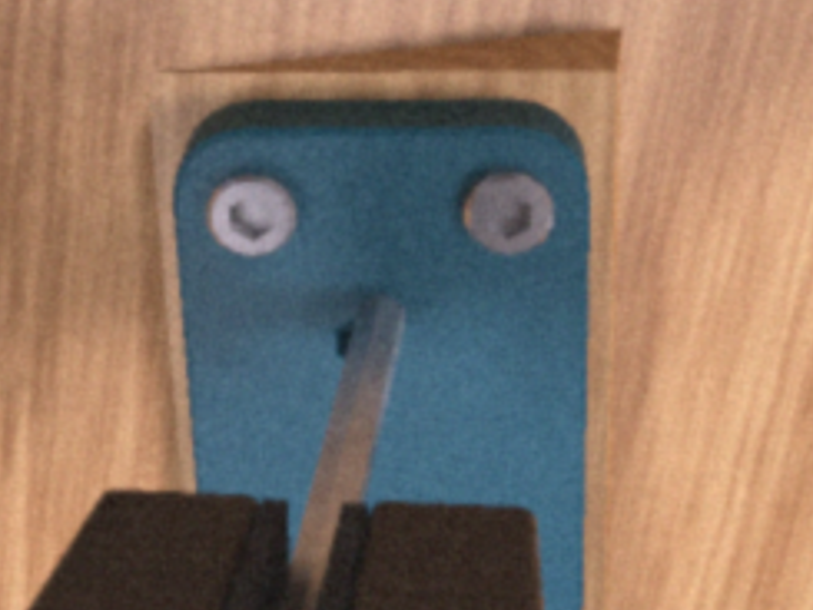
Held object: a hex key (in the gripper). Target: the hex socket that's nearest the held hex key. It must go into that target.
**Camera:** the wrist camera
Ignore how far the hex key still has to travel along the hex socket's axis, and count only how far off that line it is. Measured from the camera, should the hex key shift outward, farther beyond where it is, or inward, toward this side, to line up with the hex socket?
Outward
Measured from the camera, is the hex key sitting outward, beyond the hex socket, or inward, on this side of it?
Inward
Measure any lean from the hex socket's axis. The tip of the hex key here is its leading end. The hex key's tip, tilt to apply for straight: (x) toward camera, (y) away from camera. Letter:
y
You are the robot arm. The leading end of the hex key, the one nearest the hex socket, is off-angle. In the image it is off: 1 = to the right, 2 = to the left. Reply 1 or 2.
1
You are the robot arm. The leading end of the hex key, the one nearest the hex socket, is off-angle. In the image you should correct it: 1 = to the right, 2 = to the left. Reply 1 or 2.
2
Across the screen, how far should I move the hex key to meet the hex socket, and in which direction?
1 mm to the left
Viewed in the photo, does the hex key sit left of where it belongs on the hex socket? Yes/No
No
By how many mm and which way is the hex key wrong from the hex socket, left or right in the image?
1 mm right
